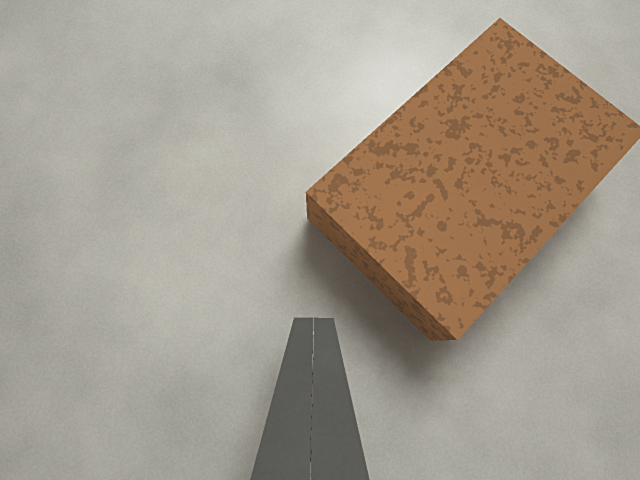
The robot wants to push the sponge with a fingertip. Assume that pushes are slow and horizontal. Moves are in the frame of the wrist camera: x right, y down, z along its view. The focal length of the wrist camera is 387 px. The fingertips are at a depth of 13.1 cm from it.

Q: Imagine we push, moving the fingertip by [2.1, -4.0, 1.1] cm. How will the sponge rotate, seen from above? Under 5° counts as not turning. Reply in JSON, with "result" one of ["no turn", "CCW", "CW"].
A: {"result": "CW"}

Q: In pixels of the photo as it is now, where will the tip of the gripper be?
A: [371, 212]

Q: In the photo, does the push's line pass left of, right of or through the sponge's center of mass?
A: Left of it

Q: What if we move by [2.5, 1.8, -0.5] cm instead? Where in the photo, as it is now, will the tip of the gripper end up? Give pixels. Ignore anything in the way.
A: [389, 386]

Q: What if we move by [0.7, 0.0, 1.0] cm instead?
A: [334, 321]
